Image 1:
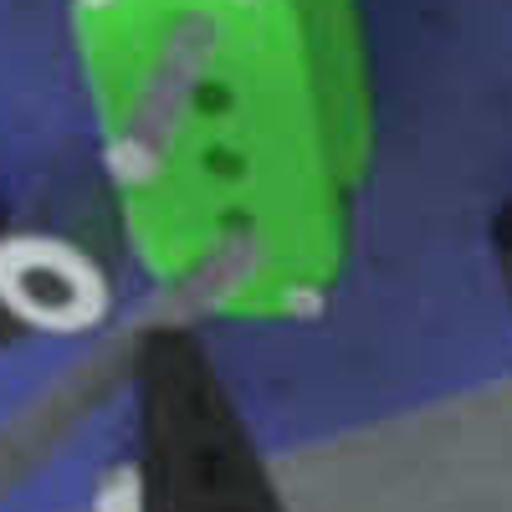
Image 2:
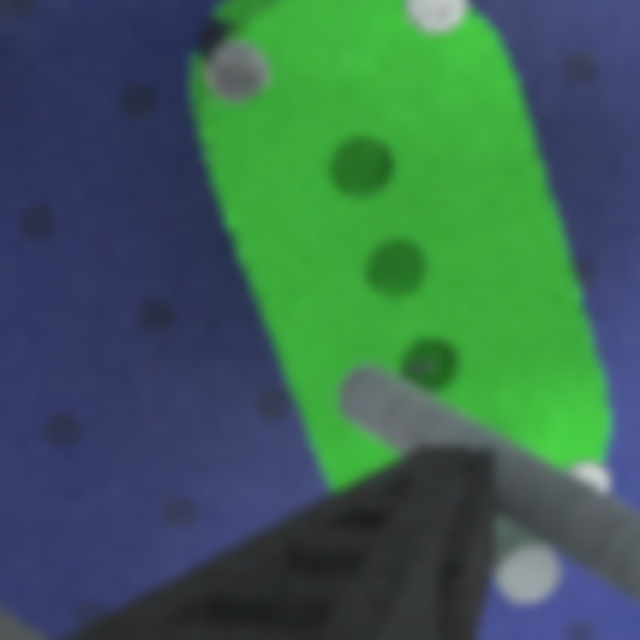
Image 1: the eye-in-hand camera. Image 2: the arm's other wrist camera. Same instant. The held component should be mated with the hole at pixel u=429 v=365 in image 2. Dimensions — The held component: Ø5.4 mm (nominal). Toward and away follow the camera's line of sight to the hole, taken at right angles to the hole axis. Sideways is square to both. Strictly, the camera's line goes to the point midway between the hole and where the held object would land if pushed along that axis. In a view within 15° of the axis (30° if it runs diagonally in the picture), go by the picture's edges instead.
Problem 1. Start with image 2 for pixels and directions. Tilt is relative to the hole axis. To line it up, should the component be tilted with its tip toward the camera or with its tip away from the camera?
Tilt it 10° with its tip away from the camera.
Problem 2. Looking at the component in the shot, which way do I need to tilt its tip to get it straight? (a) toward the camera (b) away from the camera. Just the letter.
b
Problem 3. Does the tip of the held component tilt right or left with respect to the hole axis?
Left
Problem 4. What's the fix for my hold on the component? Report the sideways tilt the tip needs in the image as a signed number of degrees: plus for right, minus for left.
19°
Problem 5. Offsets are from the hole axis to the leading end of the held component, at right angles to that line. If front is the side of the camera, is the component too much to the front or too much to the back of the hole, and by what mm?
Too much to the front, 8.8 mm.
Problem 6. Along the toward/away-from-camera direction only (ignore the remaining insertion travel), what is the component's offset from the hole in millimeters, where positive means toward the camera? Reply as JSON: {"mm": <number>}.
{"mm": 8.8}
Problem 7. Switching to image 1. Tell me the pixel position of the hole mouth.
x=209, y=97
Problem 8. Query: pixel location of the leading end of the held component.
x=239, y=247
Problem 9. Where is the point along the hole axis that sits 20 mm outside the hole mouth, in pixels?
x=166, y=196
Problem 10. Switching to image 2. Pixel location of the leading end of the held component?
x=364, y=393
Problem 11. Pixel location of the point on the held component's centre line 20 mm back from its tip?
x=500, y=474
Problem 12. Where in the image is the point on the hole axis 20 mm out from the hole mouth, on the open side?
x=474, y=439
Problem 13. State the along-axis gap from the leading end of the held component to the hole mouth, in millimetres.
19.9
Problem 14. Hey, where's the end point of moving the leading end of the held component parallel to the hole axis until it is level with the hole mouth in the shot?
x=332, y=323
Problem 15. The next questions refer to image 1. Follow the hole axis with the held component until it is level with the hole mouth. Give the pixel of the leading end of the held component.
x=275, y=145
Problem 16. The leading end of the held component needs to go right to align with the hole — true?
No
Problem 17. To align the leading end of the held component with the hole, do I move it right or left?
Left
